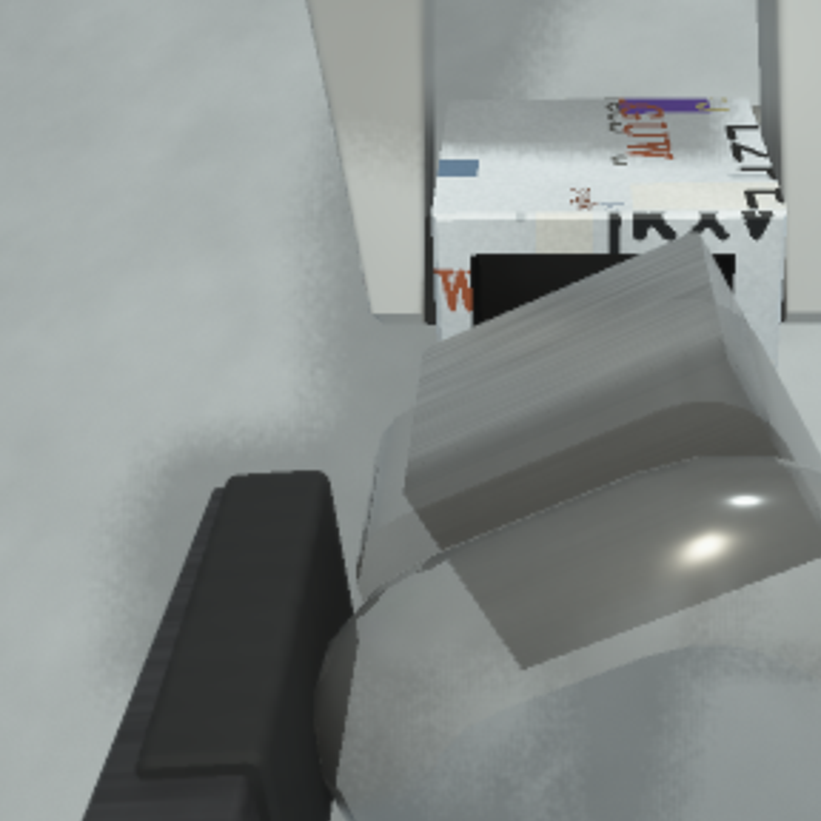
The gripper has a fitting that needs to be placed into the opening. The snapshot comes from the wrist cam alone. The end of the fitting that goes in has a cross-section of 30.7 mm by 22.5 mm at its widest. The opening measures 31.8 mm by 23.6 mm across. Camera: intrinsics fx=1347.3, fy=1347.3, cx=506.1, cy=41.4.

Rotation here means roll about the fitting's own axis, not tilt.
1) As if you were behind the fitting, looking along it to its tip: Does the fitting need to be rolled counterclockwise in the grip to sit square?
no
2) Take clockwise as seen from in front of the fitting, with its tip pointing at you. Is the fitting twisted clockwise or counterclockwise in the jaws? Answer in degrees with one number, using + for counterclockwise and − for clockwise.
-22
